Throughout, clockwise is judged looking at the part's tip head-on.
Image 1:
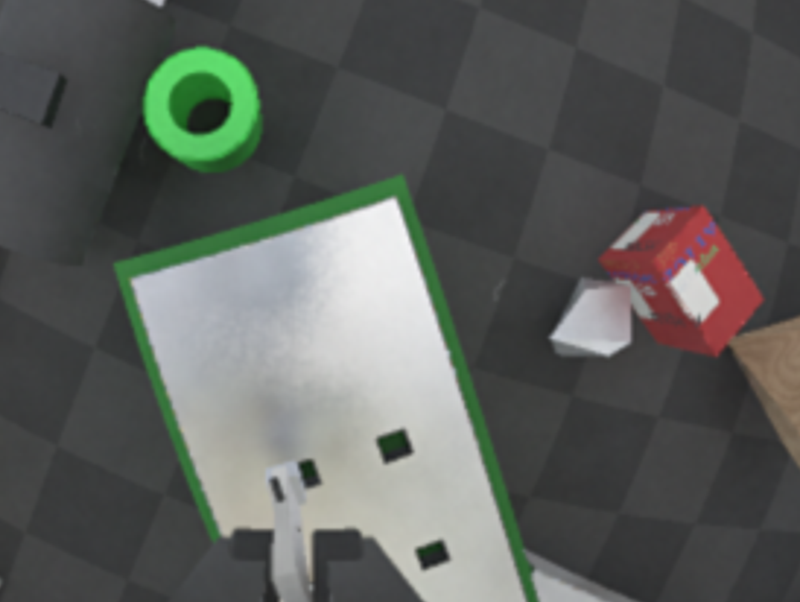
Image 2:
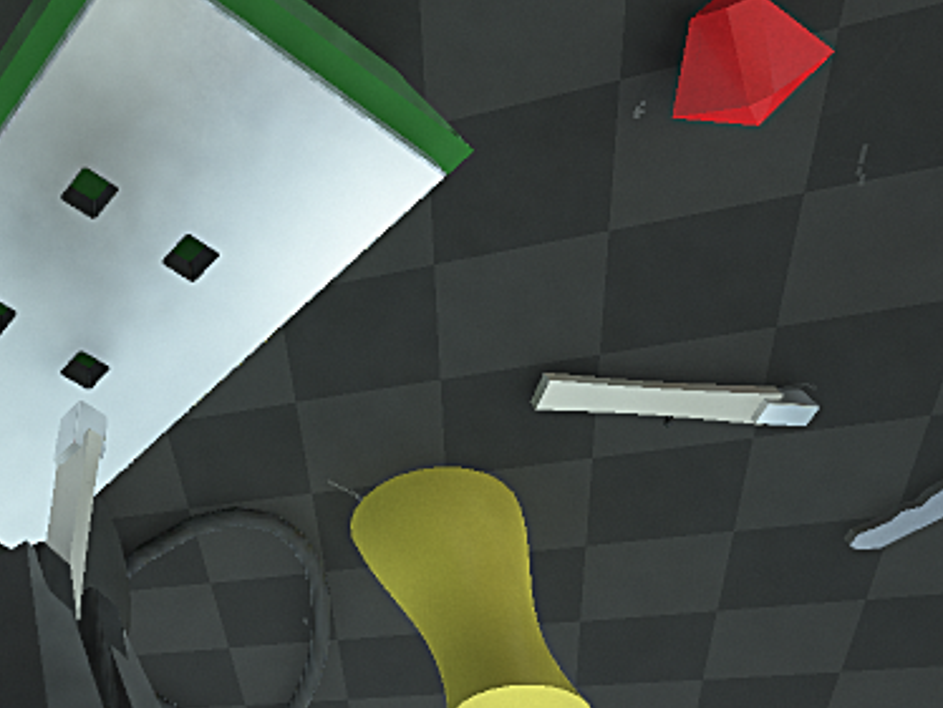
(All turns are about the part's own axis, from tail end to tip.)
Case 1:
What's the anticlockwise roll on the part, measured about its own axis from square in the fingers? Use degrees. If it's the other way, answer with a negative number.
-17.5

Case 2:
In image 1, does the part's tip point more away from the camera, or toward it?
Away

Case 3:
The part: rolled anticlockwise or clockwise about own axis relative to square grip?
Clockwise
